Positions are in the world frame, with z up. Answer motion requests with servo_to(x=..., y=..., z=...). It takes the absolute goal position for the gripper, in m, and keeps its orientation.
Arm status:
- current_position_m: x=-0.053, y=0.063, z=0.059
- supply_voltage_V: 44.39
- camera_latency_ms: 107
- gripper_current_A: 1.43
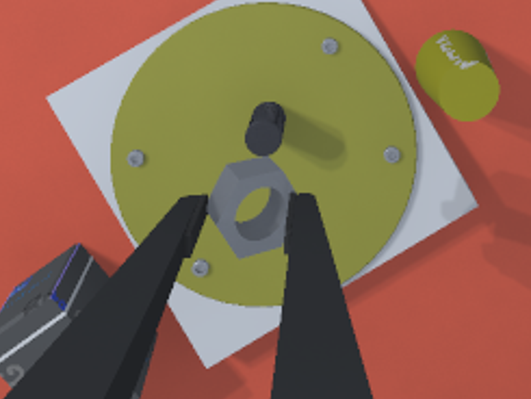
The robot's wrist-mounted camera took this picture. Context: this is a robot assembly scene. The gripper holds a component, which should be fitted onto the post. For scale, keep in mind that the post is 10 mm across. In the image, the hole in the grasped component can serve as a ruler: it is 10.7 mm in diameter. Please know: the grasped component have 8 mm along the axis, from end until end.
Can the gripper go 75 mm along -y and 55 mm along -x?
servo_to(x=-0.108, y=-0.012, z=0.059)
